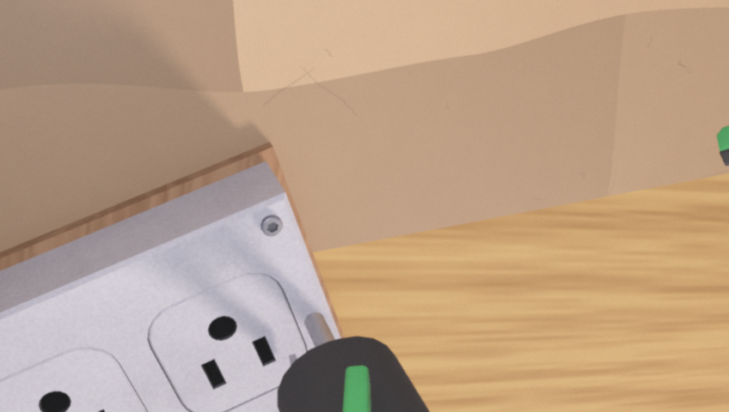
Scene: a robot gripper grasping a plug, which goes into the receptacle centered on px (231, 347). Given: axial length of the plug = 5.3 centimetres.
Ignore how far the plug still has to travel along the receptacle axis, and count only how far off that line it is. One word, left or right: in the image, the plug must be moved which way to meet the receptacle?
left
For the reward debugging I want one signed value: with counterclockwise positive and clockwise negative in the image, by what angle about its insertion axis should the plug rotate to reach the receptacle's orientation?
11°
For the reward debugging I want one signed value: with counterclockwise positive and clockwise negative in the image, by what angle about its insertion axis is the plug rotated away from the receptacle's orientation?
-11°
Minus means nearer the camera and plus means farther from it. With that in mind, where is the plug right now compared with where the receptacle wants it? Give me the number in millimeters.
+5.8 mm
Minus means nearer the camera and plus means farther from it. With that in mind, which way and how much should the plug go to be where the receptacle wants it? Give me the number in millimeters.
-5.8 mm
